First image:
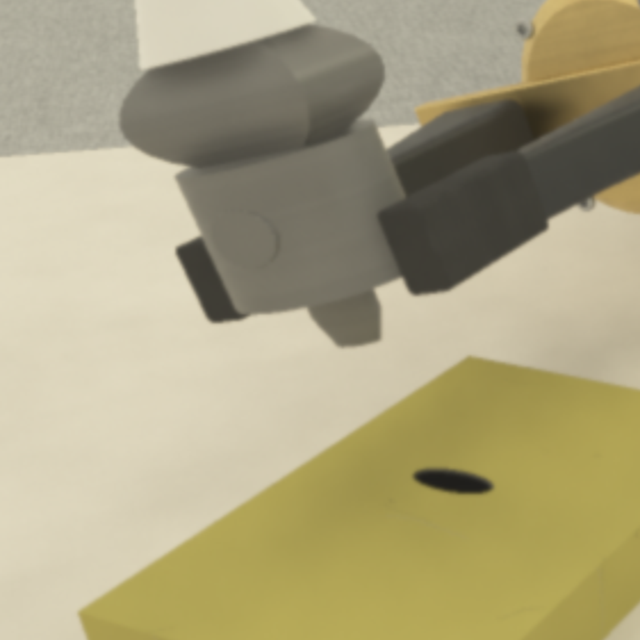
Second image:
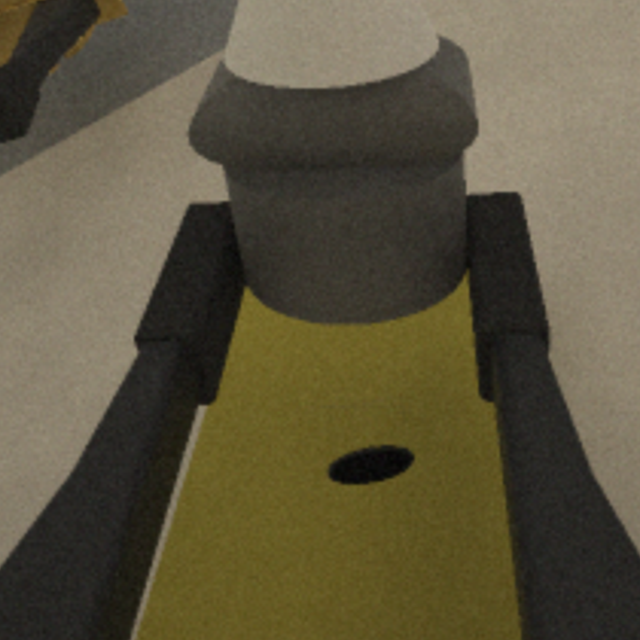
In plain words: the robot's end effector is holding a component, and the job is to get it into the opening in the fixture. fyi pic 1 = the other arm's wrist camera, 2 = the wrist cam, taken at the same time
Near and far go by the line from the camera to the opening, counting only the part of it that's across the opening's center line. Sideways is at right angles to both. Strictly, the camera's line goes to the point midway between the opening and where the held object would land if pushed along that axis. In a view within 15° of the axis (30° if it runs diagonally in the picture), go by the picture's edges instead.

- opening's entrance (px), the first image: x=453, y=481
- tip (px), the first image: x=359, y=343
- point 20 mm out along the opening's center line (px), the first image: x=435, y=387
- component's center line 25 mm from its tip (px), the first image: x=300, y=209
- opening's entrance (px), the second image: x=370, y=464
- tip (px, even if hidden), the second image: x=360, y=314
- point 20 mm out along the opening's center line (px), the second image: x=333, y=396
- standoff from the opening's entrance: 30.8 mm
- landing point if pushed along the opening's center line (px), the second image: x=413, y=423
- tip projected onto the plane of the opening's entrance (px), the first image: x=390, y=491

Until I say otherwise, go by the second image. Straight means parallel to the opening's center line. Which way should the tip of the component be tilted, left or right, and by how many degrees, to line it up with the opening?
Right, 13.7 degrees

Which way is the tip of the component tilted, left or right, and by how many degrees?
Left, 13.7 degrees

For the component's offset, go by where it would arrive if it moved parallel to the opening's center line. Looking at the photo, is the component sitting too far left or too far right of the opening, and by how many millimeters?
Too far right, 11.0 mm

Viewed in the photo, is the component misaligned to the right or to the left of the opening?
Right

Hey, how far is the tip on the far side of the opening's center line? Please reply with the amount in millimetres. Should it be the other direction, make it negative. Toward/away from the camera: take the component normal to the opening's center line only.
+3.0

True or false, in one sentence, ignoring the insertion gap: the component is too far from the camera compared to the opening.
True, it is too far from the camera.

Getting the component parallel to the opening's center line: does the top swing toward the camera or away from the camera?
away

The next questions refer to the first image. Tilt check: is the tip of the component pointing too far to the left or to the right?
right
